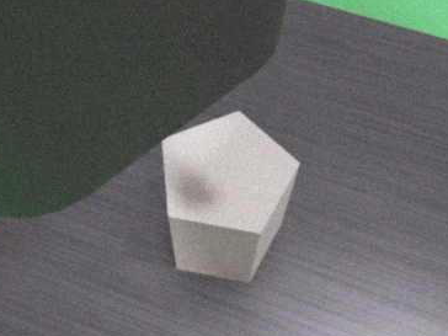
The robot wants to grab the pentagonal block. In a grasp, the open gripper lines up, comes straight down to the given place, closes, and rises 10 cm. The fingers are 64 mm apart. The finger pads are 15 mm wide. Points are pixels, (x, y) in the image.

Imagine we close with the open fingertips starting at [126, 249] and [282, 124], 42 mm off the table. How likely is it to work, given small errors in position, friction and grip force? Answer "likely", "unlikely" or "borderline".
borderline
